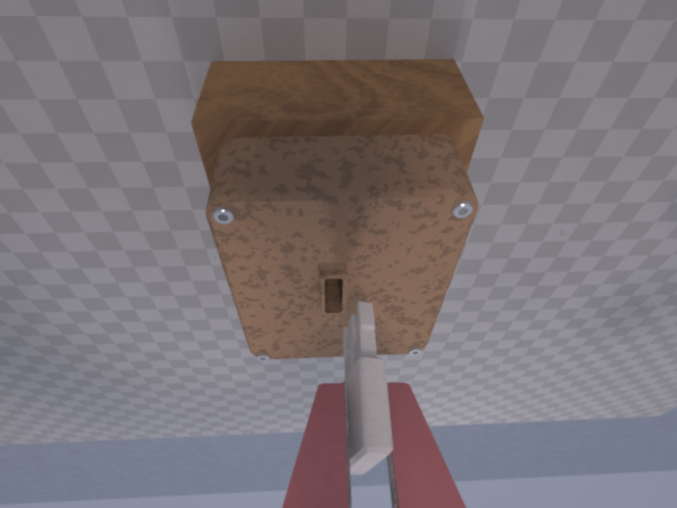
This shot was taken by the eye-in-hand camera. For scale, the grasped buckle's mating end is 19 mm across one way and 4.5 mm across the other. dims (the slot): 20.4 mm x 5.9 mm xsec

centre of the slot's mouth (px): (333, 296)
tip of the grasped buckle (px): (357, 316)
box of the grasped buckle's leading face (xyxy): [343, 301, 372, 331]
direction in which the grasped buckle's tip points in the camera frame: [-0.01, -0.76, 0.65]
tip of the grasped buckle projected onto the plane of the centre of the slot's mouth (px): (354, 290)
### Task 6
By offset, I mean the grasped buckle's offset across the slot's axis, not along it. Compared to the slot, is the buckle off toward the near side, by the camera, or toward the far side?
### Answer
Toward the near side, 2.7 mm.
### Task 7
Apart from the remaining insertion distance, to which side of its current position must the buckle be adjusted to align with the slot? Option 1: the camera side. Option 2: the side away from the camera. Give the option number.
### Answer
2
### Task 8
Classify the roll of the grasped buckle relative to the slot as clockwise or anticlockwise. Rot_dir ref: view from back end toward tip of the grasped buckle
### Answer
clockwise
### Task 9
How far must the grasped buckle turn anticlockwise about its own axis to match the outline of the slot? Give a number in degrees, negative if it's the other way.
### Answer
+15
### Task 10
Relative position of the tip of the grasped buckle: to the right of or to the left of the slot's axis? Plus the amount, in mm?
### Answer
7.2 mm right
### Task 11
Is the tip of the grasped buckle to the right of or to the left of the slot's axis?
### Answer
right
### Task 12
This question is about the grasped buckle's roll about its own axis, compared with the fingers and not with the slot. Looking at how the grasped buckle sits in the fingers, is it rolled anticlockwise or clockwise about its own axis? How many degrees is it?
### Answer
15° clockwise
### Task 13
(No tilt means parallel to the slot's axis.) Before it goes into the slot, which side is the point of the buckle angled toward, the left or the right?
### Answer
It's angled toward the right.
